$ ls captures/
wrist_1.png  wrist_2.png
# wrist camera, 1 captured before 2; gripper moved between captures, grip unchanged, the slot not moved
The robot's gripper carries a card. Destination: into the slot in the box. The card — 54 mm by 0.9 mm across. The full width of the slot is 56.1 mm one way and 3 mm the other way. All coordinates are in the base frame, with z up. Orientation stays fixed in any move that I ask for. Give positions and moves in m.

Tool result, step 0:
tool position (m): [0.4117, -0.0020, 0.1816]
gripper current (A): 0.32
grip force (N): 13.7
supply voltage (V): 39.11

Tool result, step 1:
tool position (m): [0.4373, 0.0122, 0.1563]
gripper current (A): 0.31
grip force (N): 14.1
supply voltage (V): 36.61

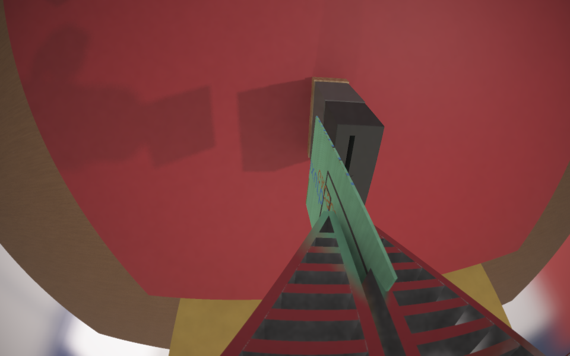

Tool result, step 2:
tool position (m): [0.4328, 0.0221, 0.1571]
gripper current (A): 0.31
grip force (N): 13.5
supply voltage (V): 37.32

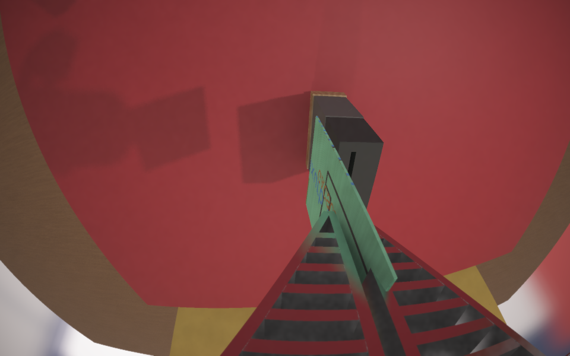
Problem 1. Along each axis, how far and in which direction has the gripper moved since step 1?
[-0.0045, 0.0099, 0.0008]
